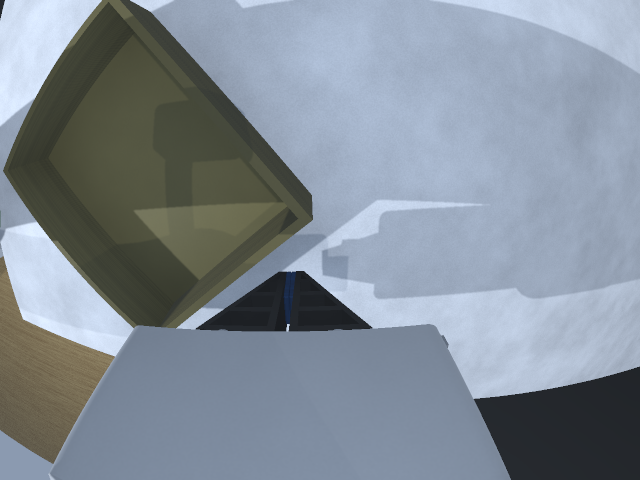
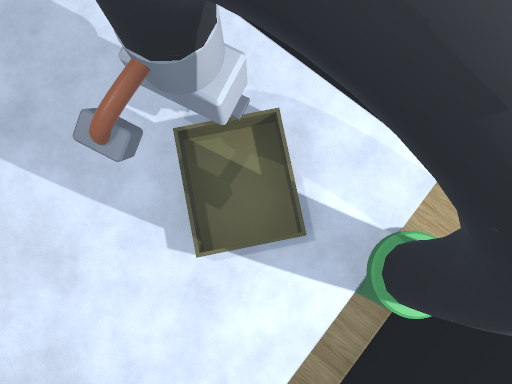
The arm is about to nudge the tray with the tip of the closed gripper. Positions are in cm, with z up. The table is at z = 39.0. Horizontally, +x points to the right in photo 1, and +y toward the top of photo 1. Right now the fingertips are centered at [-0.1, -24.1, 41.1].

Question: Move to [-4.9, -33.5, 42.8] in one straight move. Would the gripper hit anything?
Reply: No.

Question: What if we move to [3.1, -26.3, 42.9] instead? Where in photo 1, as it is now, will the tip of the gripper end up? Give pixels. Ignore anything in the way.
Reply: [358, 339]

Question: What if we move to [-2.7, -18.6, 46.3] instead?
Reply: [179, 209]

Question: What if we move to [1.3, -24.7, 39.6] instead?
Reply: [318, 279]

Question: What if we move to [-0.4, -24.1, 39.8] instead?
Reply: [287, 271]

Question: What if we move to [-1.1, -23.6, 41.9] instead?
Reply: [269, 284]
